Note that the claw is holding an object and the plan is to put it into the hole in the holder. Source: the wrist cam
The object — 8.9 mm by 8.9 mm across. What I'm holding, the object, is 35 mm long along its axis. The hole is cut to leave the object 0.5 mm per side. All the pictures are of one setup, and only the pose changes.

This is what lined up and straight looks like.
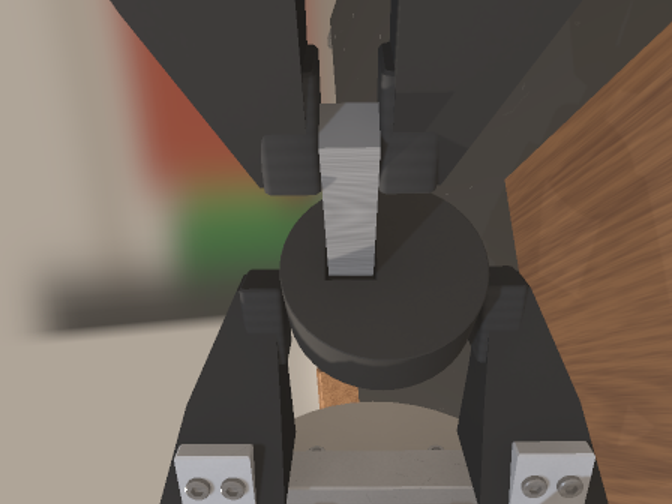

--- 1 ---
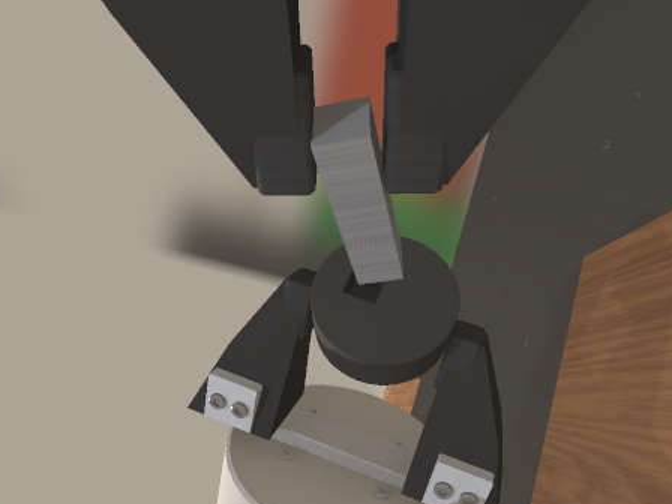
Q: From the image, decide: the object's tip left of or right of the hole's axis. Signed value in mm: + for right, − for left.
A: 3

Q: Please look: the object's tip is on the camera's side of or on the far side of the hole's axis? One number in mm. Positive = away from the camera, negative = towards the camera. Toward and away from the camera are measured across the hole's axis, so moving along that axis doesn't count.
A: -21

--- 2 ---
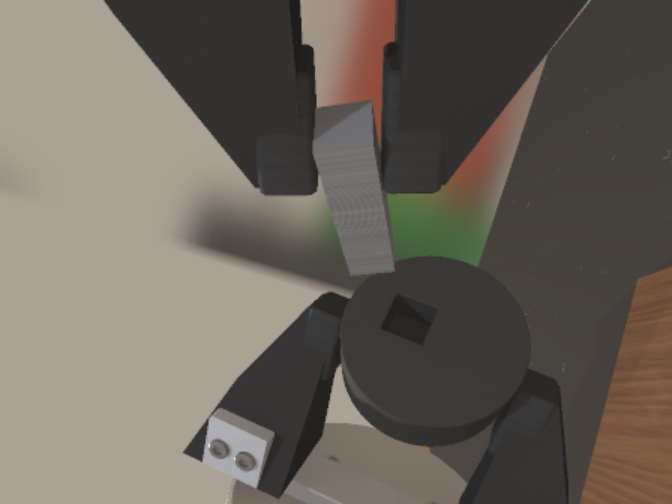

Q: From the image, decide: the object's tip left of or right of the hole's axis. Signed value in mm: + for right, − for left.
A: -10

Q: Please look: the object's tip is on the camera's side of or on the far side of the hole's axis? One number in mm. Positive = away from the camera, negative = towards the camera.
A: 4

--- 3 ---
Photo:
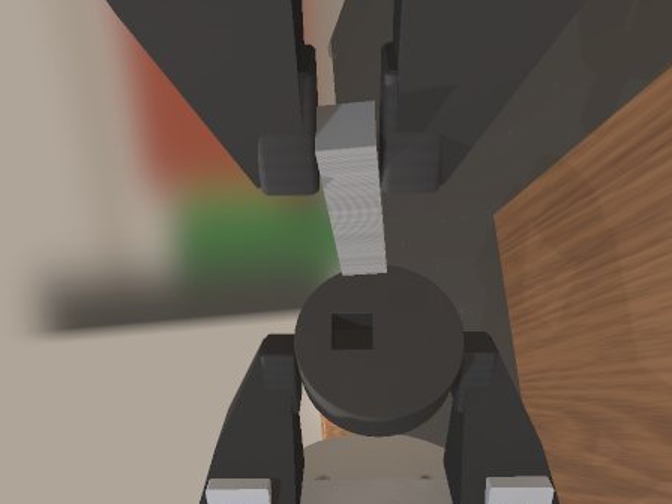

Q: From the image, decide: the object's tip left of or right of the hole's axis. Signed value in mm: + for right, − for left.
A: 3

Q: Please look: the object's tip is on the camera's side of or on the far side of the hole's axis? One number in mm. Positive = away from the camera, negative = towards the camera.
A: 2

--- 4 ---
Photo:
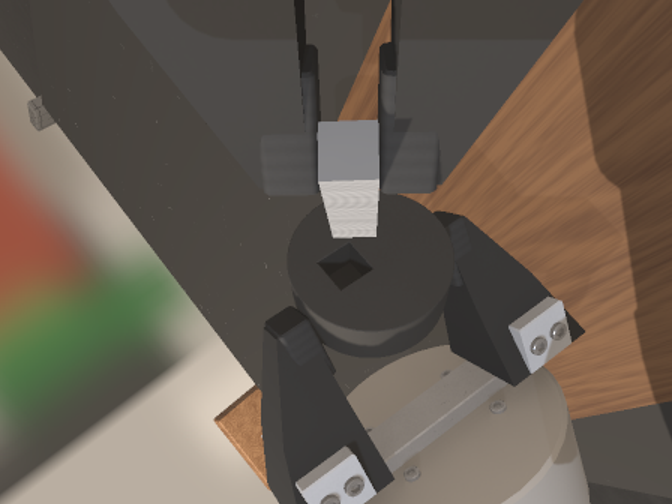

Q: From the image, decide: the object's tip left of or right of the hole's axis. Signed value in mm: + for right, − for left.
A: 2

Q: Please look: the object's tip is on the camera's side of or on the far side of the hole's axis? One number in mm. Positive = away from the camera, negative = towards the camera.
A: -4

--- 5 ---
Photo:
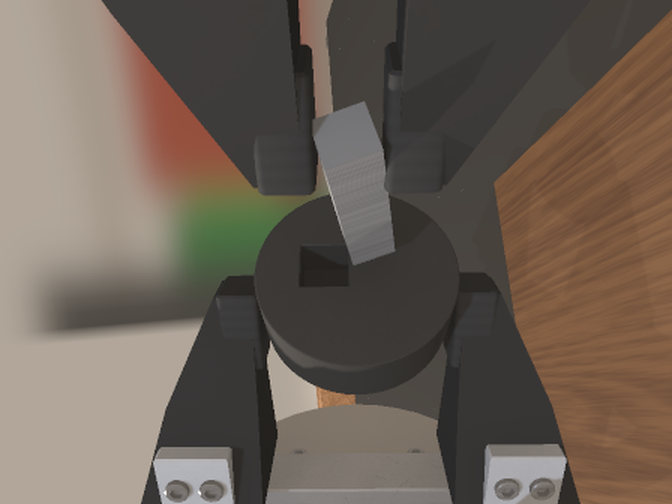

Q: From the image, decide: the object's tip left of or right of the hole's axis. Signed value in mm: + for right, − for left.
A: 9

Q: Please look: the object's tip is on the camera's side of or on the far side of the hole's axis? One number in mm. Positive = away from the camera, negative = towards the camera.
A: 4

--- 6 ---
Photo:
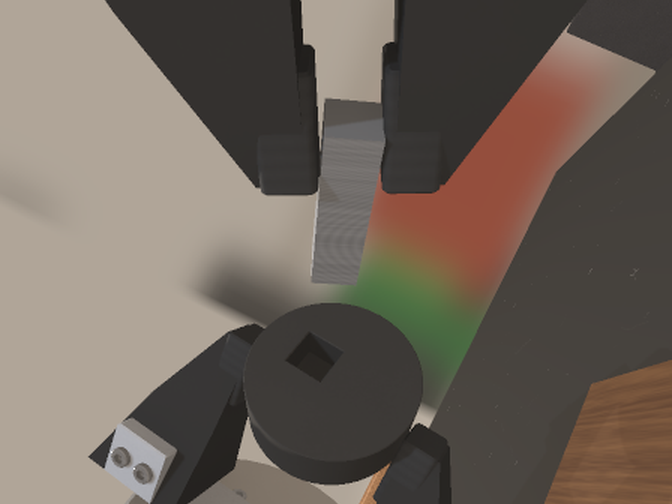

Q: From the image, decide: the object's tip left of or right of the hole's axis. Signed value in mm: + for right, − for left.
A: 3

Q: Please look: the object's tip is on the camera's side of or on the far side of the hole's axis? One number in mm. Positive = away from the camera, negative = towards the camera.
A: 4

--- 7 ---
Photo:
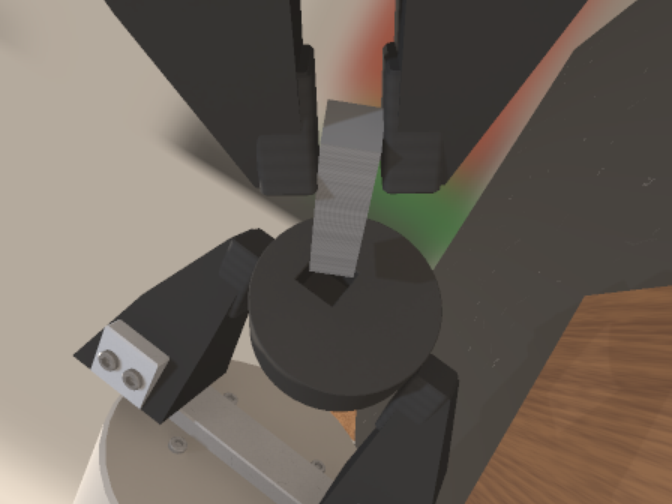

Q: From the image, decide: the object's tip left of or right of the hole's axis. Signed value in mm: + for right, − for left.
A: 0

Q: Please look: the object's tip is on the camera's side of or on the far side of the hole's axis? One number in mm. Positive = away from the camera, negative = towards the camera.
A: 0
